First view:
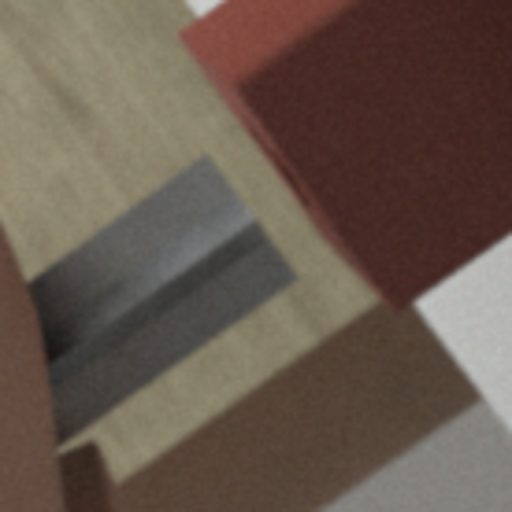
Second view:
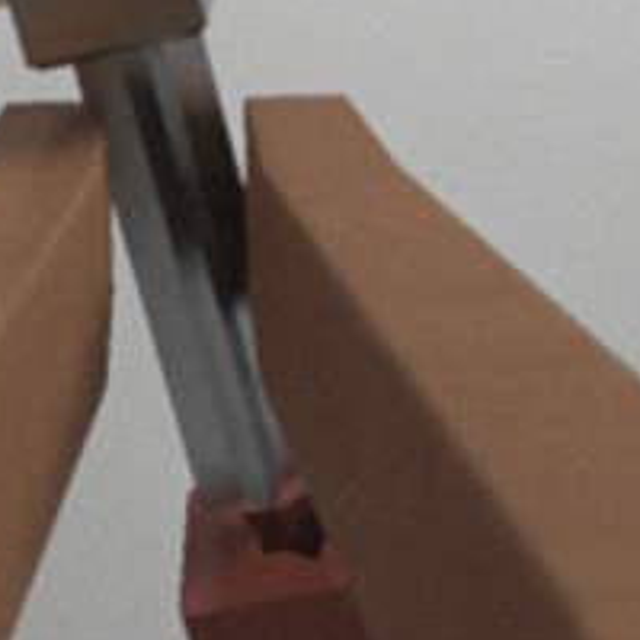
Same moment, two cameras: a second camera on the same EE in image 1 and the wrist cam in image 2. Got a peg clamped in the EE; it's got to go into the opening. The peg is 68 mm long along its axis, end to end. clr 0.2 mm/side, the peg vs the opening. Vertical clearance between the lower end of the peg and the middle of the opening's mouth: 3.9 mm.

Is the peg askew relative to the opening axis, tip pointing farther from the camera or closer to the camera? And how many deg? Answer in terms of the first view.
0.0°
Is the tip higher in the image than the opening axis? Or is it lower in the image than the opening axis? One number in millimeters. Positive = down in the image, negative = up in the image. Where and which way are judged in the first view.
1.6
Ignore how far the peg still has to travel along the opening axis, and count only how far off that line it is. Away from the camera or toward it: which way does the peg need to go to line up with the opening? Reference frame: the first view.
toward
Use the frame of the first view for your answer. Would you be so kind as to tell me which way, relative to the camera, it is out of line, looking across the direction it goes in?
Away from the camera
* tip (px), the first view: (251, 215)
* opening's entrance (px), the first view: (281, 168)
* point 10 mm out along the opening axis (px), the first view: (174, 244)
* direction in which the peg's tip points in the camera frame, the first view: [0.80, -0.59, -0.10]
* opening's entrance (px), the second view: (294, 526)
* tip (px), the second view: (255, 478)
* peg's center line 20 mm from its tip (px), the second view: (204, 295)
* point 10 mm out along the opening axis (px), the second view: (269, 435)
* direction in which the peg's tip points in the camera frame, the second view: [0.26, 0.94, 0.24]
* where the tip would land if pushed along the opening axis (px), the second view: (265, 512)
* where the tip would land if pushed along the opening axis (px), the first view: (291, 186)
